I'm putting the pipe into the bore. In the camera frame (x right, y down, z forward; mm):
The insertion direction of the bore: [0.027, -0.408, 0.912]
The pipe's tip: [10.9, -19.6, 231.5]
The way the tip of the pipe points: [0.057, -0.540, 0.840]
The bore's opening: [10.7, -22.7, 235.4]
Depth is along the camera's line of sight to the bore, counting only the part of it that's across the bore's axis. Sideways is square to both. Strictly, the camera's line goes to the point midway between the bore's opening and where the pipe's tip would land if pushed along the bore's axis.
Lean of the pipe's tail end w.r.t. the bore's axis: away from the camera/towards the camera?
away
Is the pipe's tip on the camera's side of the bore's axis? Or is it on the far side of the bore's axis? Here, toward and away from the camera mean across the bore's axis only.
far side
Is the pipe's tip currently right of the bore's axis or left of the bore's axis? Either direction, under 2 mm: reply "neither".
neither
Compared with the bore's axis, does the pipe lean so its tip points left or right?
right
